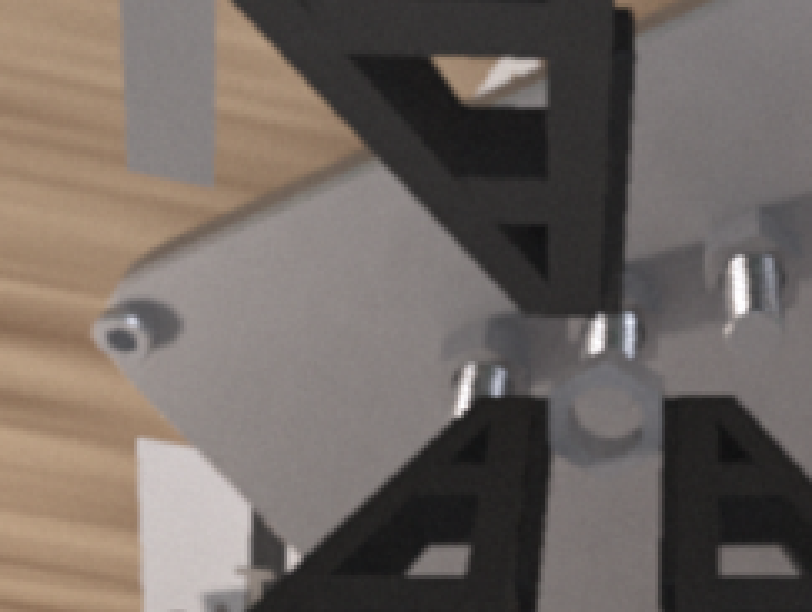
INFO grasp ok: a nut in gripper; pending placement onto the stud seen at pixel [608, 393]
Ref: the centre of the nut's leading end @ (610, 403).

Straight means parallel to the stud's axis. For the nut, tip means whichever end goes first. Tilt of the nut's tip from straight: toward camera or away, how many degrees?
Away, 20°

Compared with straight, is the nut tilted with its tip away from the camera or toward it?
It's tilted with its tip away from the camera.
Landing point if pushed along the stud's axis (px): (616, 331)
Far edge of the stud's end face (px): (606, 415)
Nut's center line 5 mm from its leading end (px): (605, 422)
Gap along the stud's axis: 10.9 mm
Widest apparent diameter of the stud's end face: 58 px
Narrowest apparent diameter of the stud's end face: 45 px
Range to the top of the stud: 13.0 cm

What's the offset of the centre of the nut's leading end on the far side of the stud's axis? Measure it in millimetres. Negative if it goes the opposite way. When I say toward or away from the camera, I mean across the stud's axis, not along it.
-7.7
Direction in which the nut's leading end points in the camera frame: [0.02, -0.34, 0.94]
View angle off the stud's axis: 39°
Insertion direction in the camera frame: [0.01, -0.64, 0.77]
